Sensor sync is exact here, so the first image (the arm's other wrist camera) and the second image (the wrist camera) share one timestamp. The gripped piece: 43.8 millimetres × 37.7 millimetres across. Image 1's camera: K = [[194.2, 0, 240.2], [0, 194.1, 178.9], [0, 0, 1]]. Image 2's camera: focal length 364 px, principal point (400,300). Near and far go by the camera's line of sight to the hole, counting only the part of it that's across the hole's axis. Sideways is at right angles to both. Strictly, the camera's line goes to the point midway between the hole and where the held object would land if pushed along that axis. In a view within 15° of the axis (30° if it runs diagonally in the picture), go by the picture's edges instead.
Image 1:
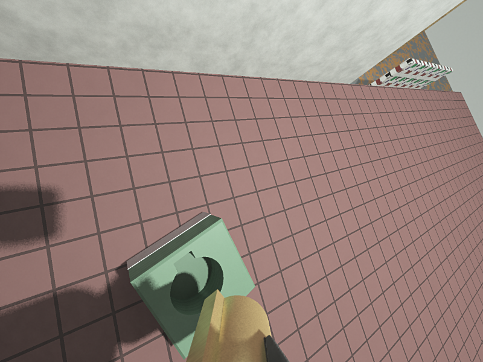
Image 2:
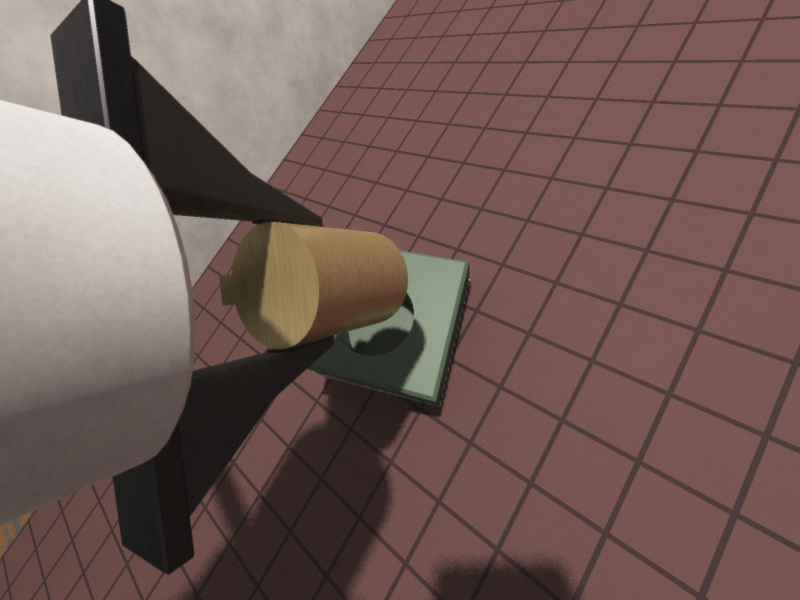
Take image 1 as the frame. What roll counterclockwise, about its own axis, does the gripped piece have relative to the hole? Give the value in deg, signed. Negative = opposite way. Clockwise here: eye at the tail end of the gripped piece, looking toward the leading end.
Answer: +11
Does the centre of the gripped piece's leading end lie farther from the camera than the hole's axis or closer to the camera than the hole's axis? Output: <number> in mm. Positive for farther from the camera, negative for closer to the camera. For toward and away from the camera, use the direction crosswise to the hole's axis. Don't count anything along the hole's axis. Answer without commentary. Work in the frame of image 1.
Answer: +9.0
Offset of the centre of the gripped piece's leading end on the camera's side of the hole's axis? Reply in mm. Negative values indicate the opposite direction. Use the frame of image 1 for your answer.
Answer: -9.0
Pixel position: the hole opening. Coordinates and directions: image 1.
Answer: (198,285)
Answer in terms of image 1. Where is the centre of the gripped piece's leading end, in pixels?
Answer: (237,326)
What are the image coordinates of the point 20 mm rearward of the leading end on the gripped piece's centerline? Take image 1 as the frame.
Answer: (236,357)
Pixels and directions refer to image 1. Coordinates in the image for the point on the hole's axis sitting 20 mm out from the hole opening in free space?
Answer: (209,298)
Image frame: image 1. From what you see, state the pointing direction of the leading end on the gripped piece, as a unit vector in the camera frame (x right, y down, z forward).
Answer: [0.00, 0.00, 1.00]
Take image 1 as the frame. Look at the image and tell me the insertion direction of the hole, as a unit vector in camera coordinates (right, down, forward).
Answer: [-0.54, 0.01, 0.84]
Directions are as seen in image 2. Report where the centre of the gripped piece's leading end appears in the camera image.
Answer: (368,278)
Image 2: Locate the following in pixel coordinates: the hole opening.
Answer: (374,315)
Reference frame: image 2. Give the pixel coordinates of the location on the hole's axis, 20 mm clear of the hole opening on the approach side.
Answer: (363,302)
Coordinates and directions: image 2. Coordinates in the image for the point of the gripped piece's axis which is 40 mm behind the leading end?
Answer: (295,284)
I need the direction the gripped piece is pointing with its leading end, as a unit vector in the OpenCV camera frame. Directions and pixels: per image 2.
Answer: [0.51, -0.10, 0.86]
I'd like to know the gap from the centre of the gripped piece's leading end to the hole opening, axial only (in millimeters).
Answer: 45.7 mm
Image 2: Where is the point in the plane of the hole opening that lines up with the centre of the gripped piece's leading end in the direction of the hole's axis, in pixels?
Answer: (390,314)
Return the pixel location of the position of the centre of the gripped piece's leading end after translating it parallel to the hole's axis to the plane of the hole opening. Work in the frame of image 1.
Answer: (206,290)
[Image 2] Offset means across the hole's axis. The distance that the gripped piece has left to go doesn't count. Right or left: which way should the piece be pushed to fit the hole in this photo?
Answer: It should be pushed to the left.
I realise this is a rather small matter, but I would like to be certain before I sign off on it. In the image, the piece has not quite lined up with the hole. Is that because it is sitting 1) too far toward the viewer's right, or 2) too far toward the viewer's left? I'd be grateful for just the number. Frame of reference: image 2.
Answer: 1
